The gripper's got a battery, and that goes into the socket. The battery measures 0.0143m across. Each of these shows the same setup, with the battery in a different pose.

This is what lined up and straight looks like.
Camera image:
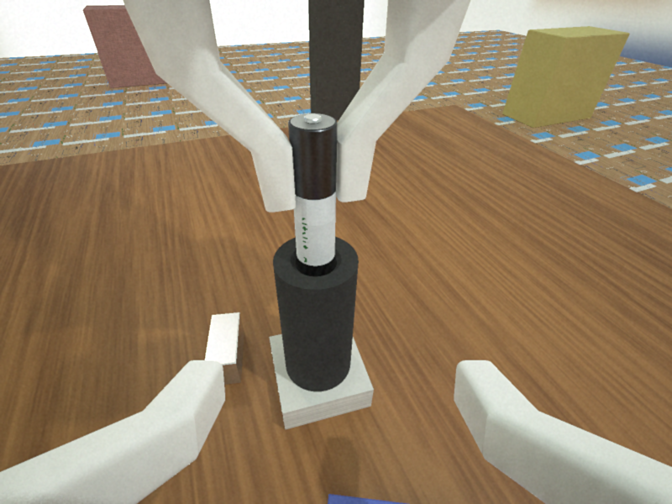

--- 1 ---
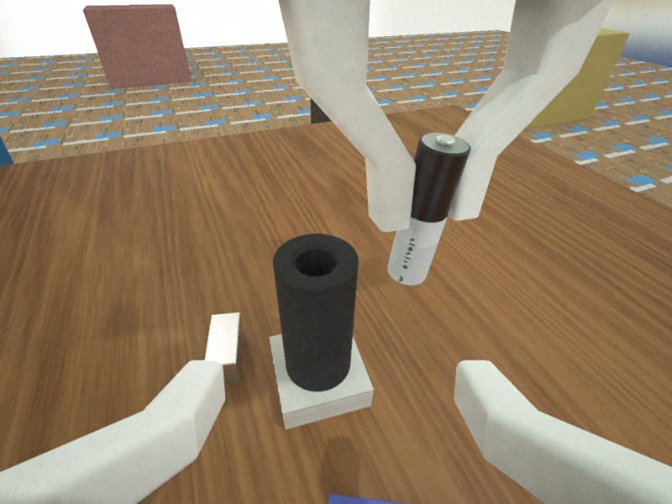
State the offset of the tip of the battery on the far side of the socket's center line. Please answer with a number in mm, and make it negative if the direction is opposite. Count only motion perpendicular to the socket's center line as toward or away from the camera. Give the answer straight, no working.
-3.5
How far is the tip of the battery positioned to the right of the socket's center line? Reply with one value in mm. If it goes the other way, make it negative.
34.1

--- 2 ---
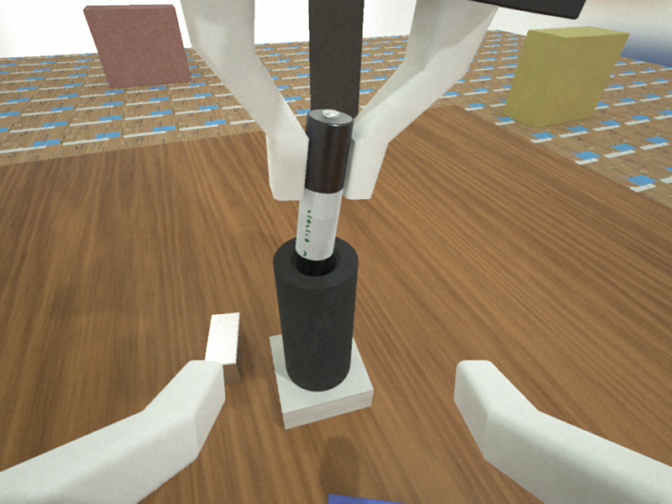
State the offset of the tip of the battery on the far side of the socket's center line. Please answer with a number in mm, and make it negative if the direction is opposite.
2.3
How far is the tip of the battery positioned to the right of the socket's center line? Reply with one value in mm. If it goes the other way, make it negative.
-0.5

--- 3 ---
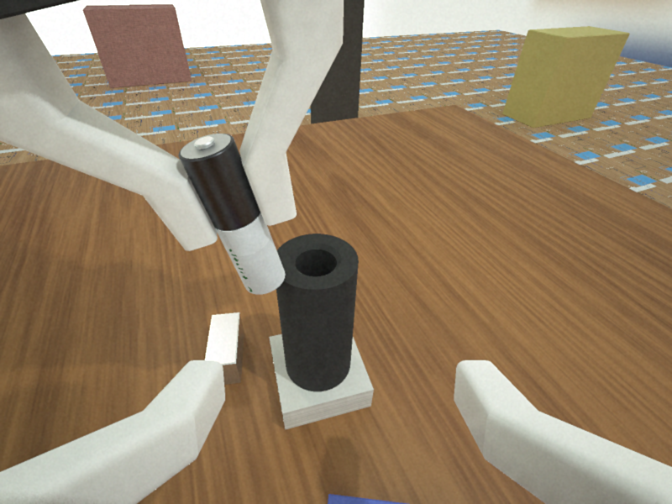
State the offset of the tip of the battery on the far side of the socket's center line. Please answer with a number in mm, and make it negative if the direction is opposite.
-12.0
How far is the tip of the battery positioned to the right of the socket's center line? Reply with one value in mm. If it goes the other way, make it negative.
-18.8

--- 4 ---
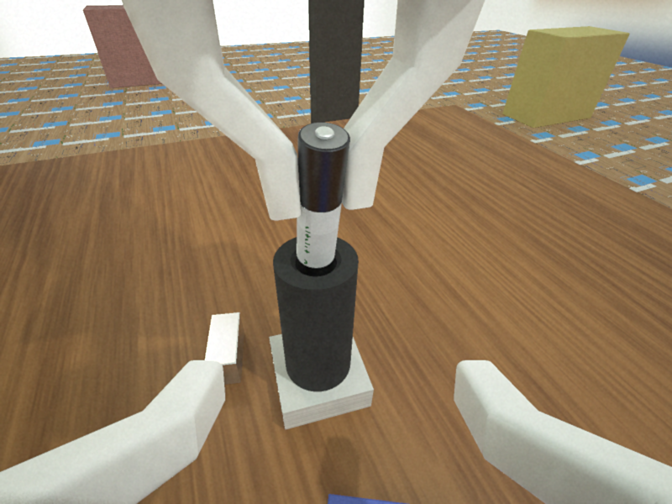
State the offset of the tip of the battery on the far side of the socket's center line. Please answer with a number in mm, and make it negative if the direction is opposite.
0.0
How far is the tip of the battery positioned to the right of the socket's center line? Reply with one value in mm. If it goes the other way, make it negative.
0.0

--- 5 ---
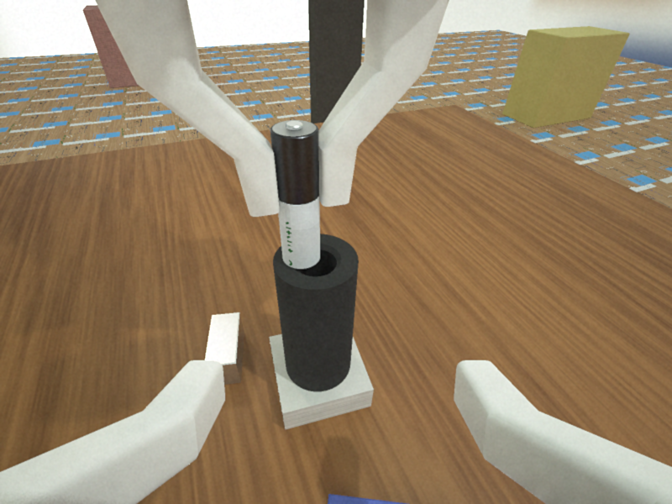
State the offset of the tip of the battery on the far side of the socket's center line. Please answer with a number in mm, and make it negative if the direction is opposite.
1.4
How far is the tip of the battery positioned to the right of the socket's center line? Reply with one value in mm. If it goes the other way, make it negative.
-5.4
